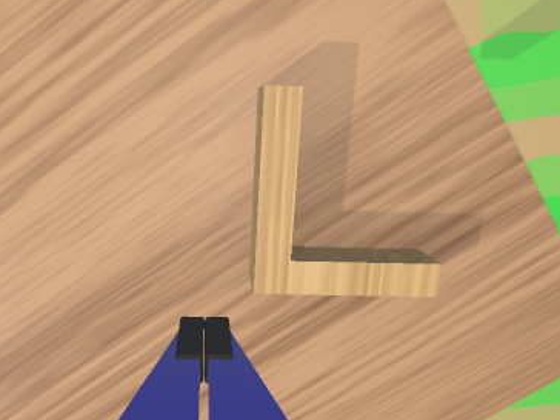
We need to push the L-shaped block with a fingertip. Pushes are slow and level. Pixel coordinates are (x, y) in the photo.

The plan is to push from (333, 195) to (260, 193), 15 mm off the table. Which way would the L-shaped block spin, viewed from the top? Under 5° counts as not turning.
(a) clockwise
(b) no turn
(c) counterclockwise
c
